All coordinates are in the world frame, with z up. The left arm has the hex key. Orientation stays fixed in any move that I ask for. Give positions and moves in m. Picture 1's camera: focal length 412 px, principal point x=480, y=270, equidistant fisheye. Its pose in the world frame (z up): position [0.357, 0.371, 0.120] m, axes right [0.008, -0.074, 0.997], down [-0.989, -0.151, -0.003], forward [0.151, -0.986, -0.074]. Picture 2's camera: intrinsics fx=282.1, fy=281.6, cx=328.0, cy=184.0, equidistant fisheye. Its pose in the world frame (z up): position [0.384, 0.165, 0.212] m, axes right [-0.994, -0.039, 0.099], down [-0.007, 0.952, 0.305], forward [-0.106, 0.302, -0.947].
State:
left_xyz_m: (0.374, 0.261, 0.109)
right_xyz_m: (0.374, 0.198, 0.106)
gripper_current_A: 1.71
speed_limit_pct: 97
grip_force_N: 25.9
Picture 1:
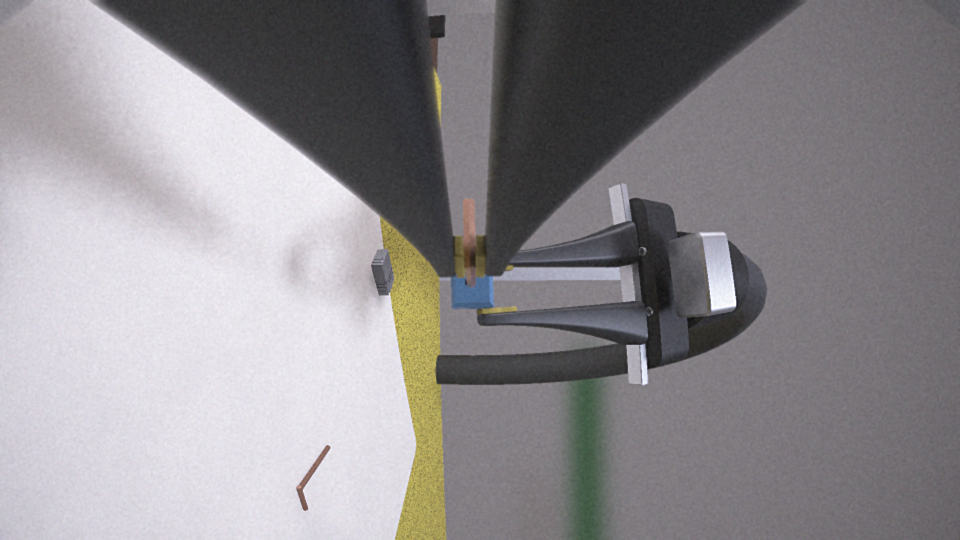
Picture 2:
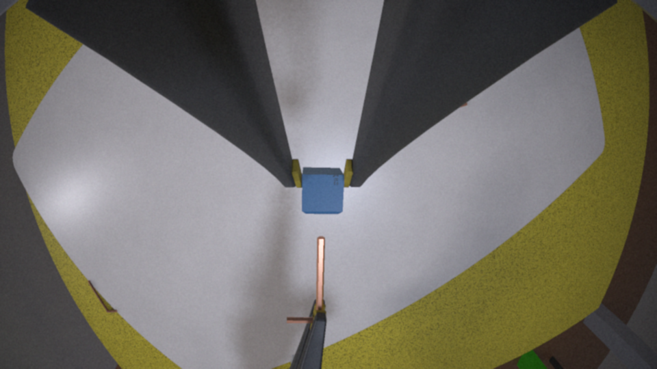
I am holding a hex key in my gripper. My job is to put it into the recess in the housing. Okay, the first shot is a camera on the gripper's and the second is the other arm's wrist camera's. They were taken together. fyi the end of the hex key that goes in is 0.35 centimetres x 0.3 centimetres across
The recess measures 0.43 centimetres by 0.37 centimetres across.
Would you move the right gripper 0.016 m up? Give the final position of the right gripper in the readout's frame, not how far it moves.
(0.374, 0.198, 0.122)
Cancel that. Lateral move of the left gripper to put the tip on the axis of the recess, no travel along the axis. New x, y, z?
(0.376, 0.261, 0.108)
